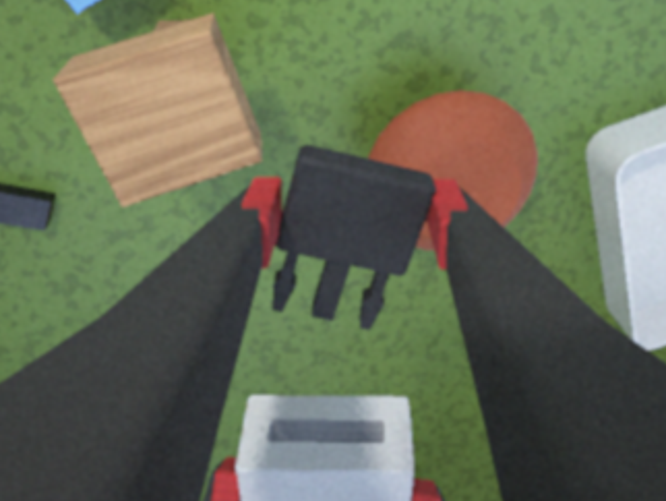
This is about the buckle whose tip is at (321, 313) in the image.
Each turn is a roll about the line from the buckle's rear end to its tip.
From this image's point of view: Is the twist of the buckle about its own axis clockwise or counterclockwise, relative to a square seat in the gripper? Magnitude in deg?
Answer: Counterclockwise, 1°
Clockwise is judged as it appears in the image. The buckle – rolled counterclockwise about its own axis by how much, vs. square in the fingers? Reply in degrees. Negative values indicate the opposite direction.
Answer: 1
